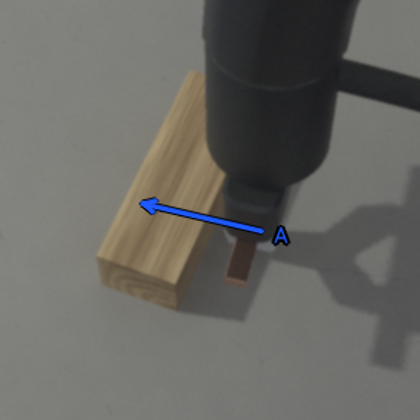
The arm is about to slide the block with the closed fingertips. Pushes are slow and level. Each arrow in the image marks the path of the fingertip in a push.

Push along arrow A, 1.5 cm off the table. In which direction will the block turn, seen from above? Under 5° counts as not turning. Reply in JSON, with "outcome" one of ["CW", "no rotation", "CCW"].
{"outcome": "CW"}
